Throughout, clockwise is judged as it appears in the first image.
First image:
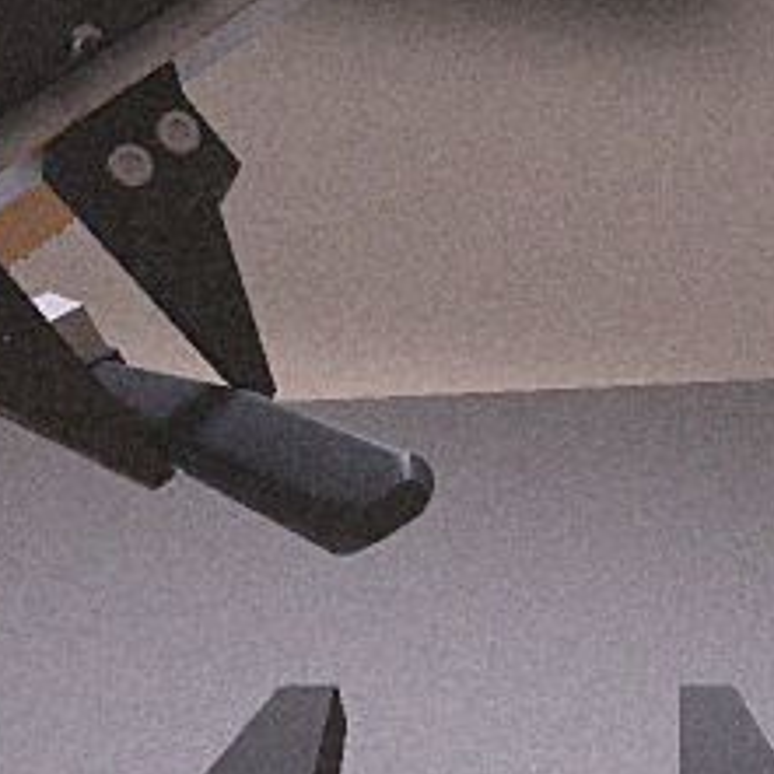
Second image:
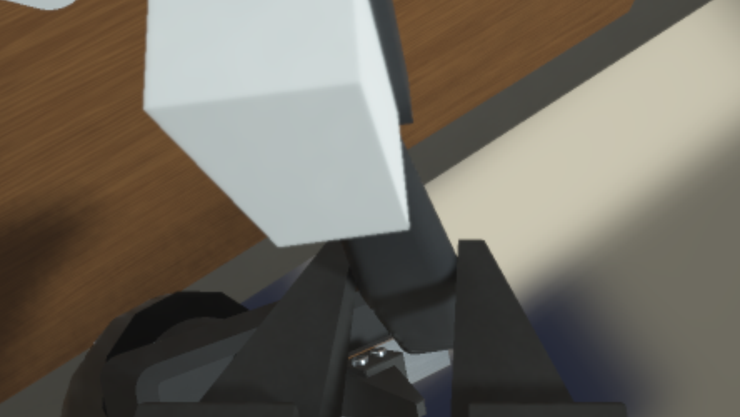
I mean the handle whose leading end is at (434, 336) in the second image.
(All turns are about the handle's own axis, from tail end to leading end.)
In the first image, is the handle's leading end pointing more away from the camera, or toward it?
Toward
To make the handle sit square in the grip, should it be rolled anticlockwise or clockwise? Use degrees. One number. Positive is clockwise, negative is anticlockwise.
-8
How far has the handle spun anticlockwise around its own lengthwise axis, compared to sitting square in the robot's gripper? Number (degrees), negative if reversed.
-8
